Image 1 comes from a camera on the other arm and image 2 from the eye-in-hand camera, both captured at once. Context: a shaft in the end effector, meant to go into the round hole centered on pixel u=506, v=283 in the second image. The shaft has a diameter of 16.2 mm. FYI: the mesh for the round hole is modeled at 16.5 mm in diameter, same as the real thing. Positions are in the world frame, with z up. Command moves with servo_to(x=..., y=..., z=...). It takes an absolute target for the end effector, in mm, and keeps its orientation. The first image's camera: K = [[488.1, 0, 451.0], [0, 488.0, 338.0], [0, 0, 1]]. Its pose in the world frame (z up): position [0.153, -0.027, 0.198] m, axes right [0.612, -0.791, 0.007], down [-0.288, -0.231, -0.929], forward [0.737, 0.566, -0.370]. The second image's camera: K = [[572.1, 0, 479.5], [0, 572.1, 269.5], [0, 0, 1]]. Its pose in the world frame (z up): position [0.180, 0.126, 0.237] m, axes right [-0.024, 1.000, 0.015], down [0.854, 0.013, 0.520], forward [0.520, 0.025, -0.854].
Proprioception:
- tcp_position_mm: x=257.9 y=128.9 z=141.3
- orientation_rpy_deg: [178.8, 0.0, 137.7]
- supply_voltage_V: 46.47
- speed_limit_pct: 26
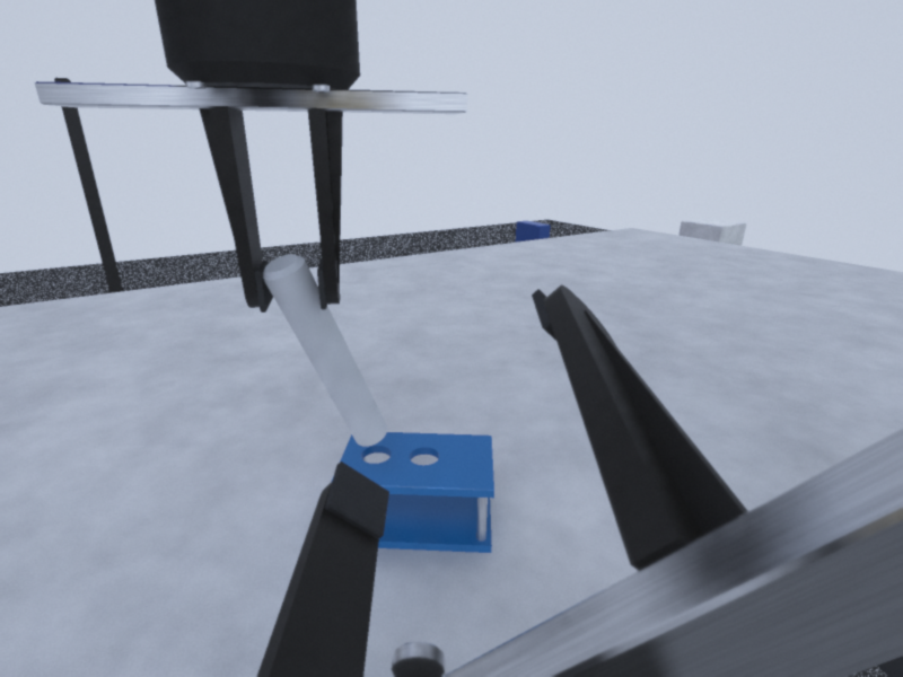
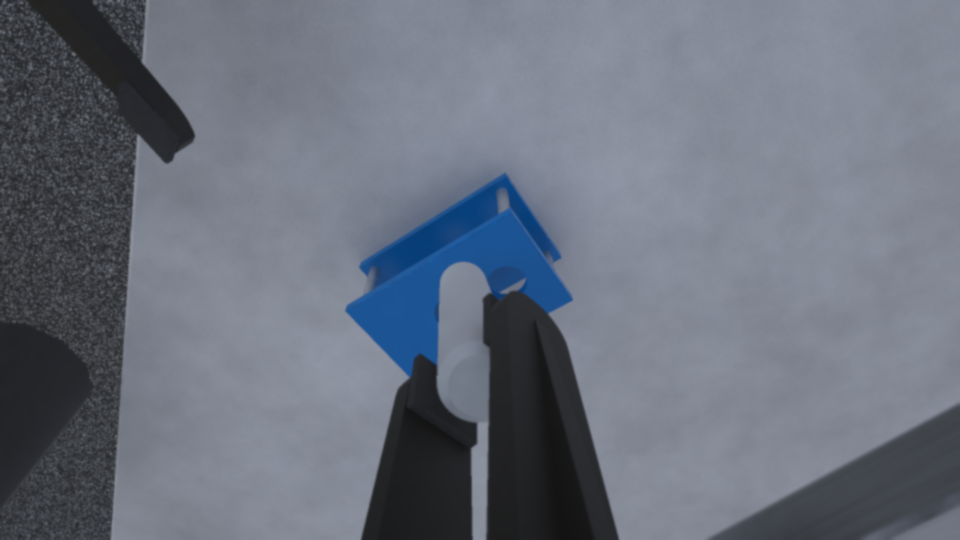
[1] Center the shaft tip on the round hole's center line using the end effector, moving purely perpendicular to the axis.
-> servo_to(x=275.4, y=146.6, z=141.3)
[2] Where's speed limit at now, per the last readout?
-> 26%
